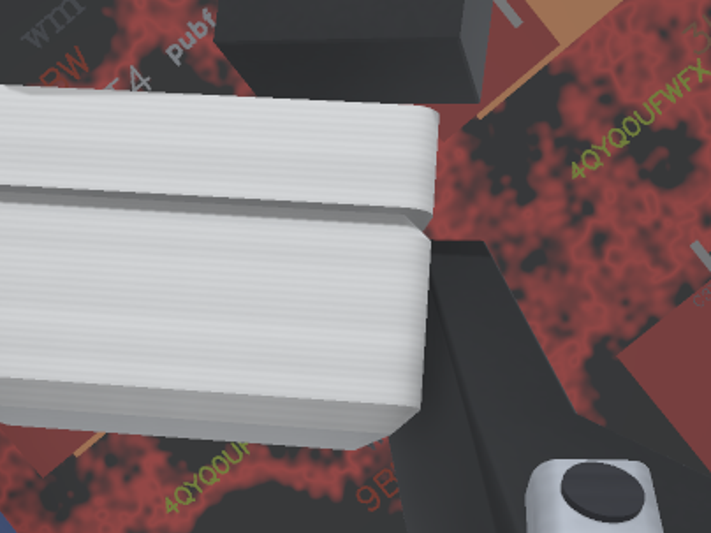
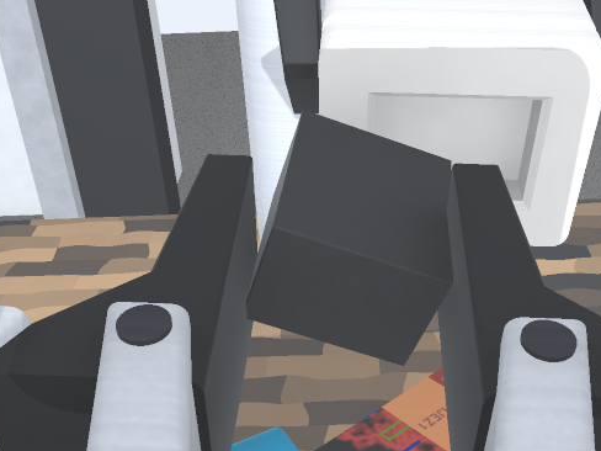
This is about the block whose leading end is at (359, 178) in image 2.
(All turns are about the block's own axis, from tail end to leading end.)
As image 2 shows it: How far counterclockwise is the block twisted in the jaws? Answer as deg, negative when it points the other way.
-17
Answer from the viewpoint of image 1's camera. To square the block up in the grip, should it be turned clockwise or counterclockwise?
clockwise
